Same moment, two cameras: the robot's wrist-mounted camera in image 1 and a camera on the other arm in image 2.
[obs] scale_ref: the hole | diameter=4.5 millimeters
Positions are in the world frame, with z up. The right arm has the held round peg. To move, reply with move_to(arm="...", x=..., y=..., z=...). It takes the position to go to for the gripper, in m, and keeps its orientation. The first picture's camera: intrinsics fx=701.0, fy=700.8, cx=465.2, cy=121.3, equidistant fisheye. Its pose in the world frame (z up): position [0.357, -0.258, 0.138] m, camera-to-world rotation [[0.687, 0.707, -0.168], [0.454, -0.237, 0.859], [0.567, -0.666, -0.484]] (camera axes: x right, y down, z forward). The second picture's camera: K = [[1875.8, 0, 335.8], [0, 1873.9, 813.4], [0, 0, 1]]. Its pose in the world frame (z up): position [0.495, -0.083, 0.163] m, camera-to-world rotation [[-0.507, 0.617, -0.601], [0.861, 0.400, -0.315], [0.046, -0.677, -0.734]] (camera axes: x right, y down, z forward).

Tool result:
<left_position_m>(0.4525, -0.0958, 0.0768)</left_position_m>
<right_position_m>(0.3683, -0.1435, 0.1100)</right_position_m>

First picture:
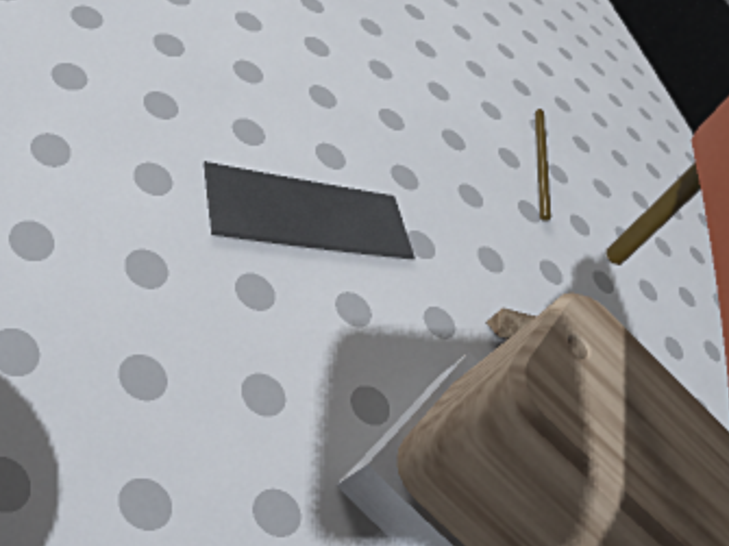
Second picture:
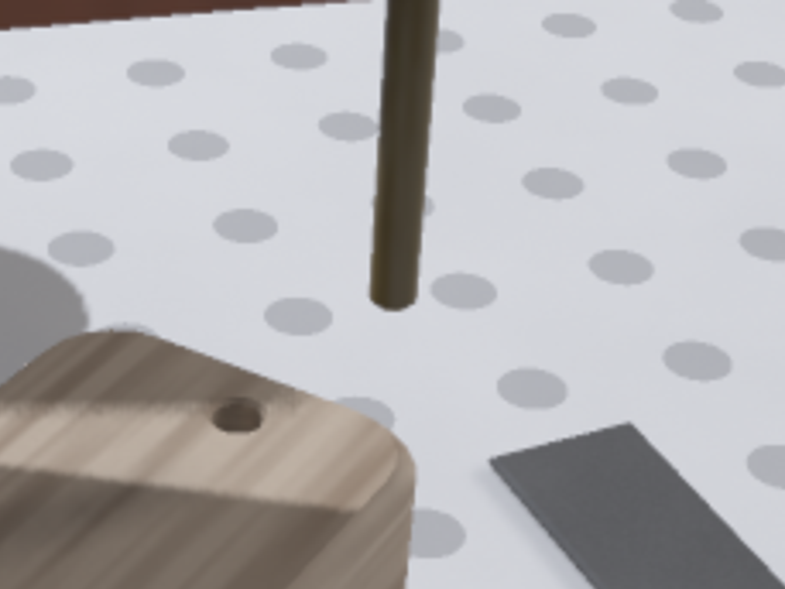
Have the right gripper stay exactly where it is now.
move_to(arm="right", x=0.3683, y=-0.1435, z=0.1100)
